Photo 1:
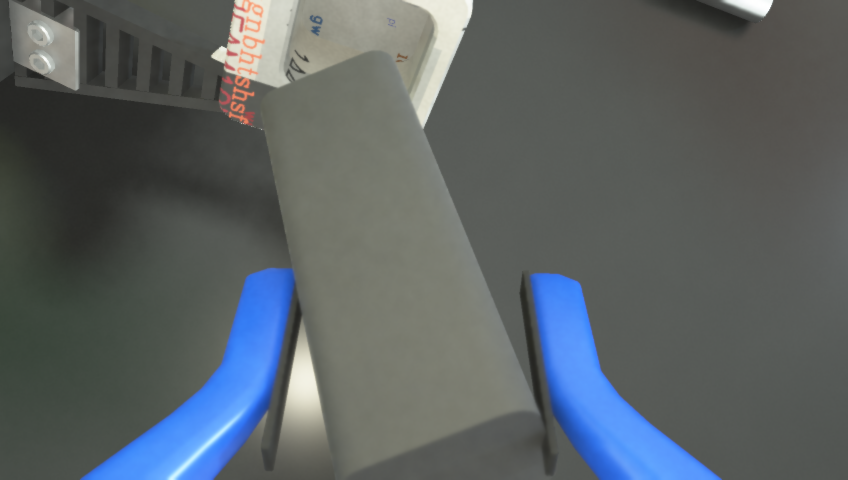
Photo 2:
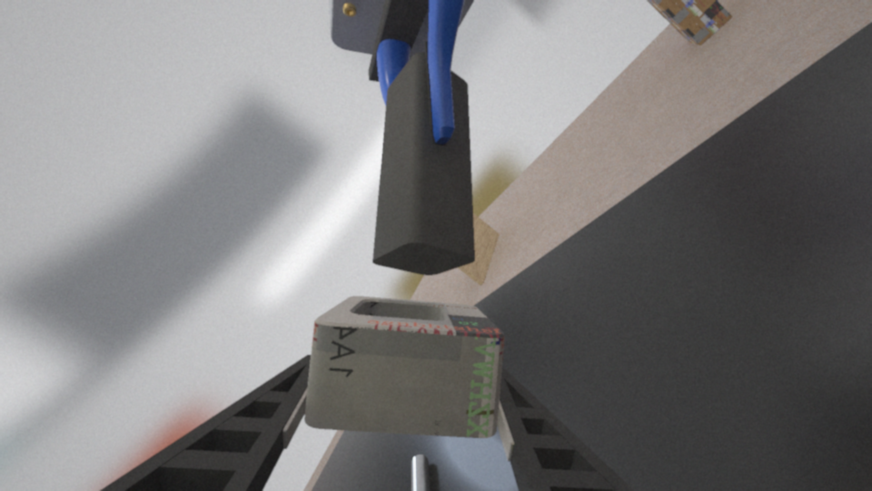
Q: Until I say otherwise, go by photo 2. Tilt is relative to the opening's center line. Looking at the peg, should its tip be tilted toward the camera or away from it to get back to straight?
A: away

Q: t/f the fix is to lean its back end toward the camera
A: true

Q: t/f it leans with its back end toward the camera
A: false

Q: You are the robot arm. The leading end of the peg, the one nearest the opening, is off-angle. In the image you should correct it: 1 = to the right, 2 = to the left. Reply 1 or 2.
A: 2

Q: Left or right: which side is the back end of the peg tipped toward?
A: Left

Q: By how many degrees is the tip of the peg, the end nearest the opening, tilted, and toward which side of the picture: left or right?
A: 3.2° to the right

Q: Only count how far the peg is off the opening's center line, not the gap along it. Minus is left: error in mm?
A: 5.0 mm

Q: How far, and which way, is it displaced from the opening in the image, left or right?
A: 5.0 mm right

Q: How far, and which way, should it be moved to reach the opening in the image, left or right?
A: 5.0 mm left

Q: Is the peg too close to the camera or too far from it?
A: Too far

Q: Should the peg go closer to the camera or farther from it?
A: Closer
